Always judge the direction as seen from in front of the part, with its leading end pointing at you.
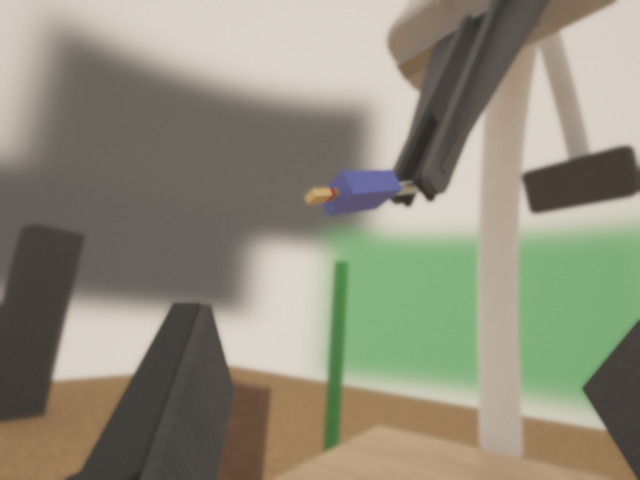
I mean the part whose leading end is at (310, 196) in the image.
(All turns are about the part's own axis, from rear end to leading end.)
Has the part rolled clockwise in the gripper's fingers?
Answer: no
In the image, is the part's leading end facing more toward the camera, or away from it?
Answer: toward
